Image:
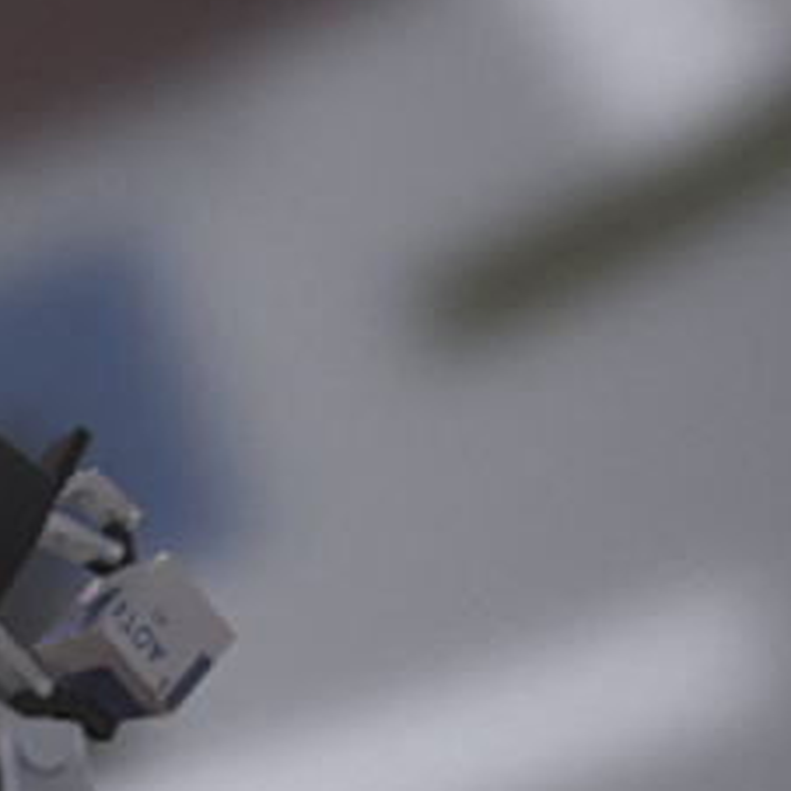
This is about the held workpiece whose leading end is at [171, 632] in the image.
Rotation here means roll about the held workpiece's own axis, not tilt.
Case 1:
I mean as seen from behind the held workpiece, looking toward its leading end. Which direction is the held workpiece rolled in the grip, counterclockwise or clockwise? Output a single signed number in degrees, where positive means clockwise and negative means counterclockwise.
-14
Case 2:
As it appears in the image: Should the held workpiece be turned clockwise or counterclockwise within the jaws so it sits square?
Counterclockwise
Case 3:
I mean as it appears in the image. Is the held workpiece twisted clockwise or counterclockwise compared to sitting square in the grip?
Clockwise
